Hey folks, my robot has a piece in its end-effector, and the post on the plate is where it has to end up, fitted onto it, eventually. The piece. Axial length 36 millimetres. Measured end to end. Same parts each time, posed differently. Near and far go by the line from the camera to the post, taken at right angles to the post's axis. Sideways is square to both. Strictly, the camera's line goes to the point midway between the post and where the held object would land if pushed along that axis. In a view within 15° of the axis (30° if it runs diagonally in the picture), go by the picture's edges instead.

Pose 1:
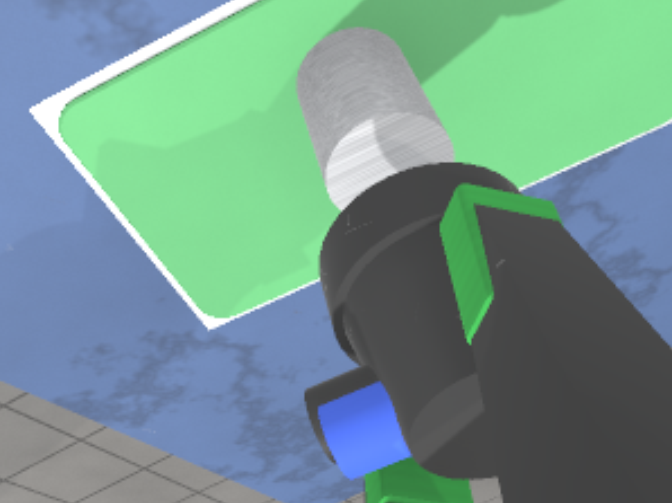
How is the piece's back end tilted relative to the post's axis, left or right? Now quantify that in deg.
0°
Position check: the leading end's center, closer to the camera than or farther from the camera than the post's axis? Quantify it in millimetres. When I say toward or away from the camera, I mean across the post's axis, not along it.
0 mm
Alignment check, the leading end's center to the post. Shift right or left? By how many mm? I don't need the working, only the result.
0 mm
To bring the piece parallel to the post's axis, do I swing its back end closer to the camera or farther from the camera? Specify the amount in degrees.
0°
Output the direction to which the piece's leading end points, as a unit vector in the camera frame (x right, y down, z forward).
[-0.14, -0.65, 0.74]

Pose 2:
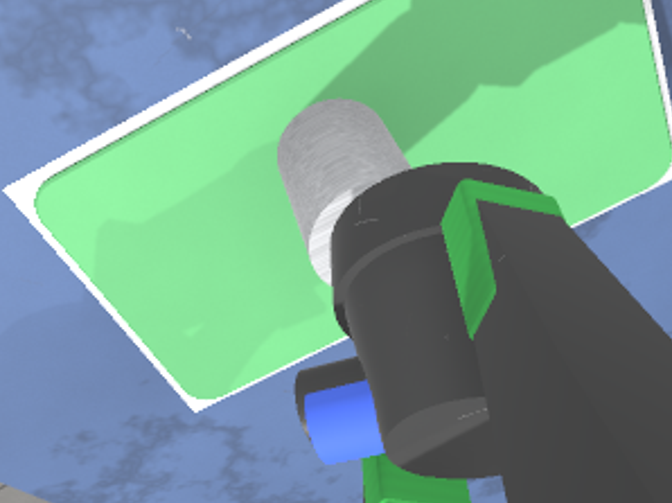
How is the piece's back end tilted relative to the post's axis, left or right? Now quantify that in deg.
15° left
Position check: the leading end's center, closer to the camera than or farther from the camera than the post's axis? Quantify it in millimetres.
4 mm closer
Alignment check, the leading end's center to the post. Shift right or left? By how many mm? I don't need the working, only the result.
10 mm left
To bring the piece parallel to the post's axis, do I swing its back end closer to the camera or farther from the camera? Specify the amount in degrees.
10° closer
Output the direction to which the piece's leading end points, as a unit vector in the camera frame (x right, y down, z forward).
[-0.01, -0.78, 0.62]

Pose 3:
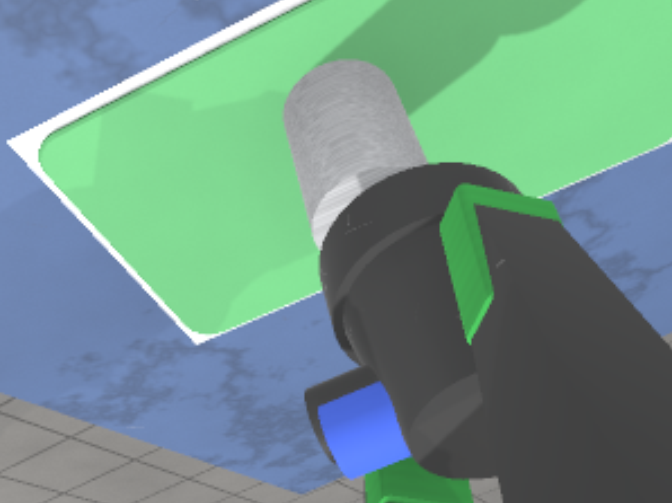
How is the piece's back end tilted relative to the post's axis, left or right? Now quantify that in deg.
1° right
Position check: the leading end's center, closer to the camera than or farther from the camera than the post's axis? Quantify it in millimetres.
4 mm closer
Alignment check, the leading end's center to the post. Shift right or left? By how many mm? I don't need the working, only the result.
6 mm left
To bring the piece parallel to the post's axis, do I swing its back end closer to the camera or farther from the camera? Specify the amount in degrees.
4° farther
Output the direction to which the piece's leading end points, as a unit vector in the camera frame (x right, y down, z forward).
[-0.14, -0.65, 0.74]

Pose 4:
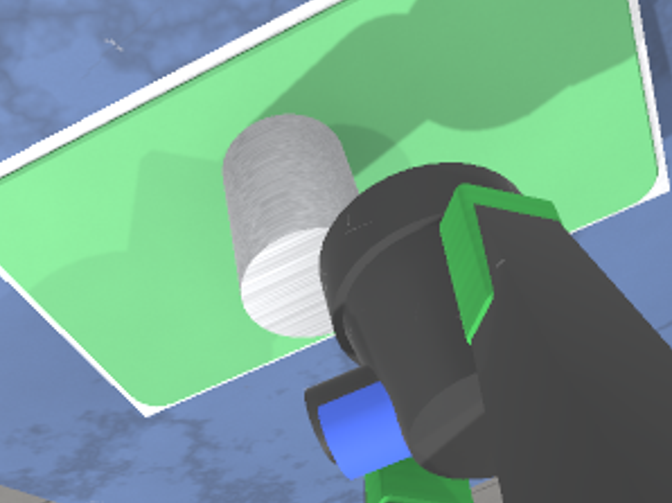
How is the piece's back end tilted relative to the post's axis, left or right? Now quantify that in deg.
0°
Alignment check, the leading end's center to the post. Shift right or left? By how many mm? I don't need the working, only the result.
19 mm left
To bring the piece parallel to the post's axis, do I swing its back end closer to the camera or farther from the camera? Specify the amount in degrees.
0°
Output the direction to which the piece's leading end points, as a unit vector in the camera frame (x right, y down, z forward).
[-0.14, -0.65, 0.74]
